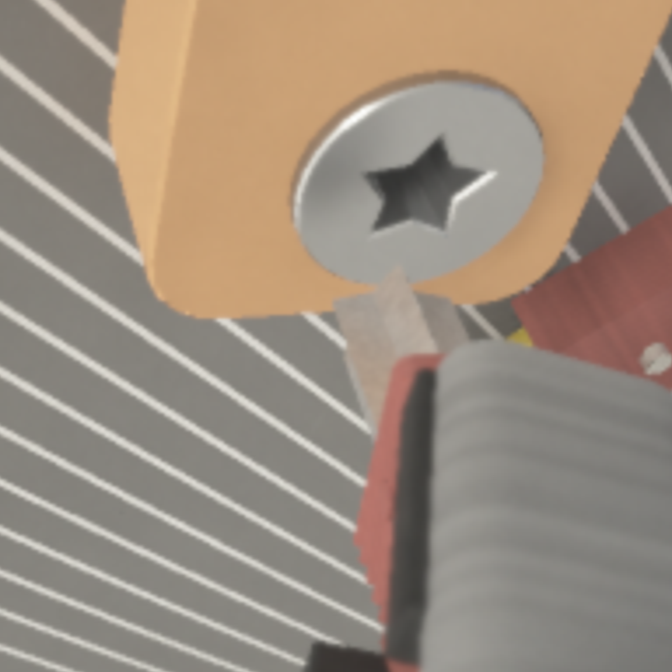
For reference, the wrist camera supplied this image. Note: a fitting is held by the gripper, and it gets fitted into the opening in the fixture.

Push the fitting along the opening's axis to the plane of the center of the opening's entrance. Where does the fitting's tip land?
(354, 239)
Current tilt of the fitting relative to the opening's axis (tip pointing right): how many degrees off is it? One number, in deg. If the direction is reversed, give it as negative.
1
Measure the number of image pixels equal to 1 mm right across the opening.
8.8
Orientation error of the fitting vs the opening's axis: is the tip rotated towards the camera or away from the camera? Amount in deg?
7 degrees away
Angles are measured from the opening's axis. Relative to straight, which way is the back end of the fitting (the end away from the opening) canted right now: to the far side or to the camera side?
Camera side
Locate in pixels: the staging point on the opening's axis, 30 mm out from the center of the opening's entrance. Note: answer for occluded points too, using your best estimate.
(522, 382)
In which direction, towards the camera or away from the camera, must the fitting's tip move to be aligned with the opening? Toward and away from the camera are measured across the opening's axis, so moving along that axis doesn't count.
Towards
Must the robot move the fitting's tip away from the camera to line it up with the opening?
No
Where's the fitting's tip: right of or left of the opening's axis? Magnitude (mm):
10 mm left
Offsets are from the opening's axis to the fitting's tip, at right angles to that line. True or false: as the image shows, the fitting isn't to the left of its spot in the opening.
False
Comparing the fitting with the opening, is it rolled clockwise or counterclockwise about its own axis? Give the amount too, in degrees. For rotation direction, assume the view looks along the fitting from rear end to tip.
2 degrees counterclockwise
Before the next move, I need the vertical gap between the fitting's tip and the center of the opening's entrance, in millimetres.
12
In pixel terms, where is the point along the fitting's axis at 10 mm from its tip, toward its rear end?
(411, 373)
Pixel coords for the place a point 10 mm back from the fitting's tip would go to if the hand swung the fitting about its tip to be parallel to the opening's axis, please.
(416, 379)
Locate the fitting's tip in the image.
(387, 312)
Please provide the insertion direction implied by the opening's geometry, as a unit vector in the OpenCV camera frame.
[-0.35, -0.80, 0.49]
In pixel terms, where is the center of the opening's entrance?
(424, 191)
